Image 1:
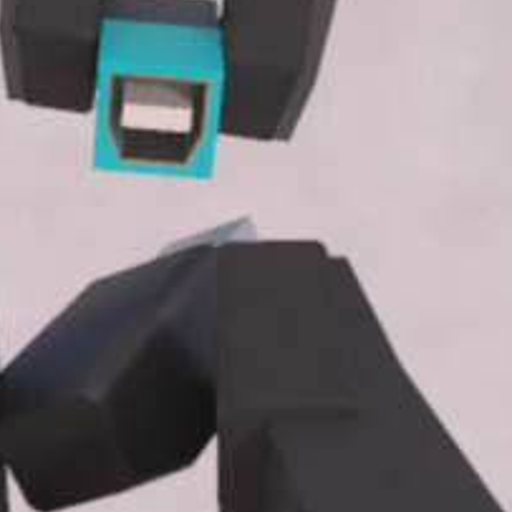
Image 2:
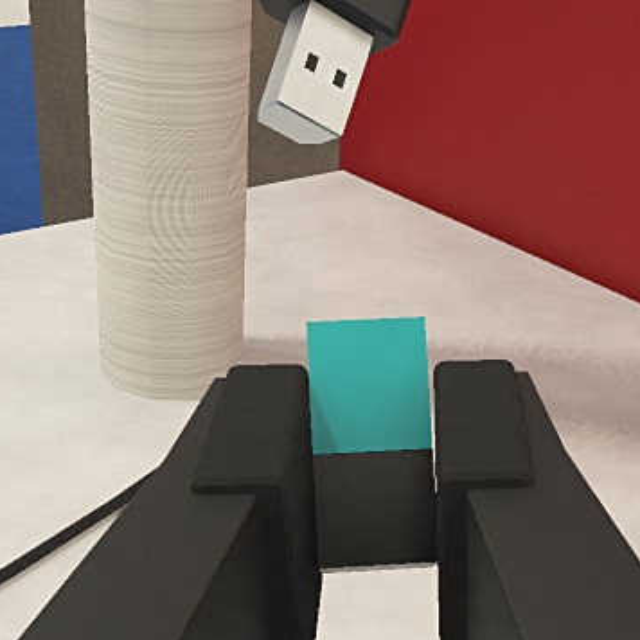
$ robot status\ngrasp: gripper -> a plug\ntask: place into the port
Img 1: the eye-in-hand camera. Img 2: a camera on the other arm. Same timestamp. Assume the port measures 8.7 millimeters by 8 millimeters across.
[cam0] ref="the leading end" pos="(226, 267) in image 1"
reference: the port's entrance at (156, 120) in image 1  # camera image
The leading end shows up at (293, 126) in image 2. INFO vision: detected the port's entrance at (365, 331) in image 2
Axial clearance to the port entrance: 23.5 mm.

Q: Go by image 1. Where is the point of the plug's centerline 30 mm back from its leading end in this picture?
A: (90, 423)
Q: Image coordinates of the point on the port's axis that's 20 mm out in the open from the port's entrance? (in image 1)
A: (155, 200)
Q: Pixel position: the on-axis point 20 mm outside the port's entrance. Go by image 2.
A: (354, 142)
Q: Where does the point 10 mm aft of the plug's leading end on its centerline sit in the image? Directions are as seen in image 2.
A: (321, 41)
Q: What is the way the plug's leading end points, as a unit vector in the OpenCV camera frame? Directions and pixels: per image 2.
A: [-0.29, 0.95, -0.13]
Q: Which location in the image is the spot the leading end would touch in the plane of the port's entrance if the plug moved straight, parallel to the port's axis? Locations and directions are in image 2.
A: (304, 343)
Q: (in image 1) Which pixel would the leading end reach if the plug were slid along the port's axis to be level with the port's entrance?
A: (219, 167)
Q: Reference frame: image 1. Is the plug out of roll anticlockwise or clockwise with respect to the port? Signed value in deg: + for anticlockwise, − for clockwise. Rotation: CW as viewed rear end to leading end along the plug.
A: 31
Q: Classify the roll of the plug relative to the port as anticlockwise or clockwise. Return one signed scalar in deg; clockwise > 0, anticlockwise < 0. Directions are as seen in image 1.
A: -31
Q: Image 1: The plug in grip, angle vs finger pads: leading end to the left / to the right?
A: right
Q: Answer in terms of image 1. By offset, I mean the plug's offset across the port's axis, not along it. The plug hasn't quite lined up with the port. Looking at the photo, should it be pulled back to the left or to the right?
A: It should be pulled back to the left.
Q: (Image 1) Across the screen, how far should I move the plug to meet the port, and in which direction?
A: 5.8 mm to the left
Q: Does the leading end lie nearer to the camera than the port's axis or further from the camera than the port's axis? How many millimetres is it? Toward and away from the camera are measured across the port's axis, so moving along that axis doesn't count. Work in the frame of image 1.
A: further, 4.8 mm
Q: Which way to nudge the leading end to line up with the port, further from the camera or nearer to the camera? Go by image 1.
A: nearer
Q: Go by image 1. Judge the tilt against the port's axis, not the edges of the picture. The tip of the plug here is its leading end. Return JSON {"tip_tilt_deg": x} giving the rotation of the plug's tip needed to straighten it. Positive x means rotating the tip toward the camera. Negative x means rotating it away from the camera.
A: {"tip_tilt_deg": 2}
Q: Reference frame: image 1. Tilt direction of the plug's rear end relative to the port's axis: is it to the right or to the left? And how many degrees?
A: left, 20°
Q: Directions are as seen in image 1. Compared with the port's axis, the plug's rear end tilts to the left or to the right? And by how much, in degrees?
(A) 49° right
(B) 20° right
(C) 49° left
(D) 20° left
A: D
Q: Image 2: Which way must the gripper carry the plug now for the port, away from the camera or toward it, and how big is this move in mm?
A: Toward the camera, 4.1 mm.
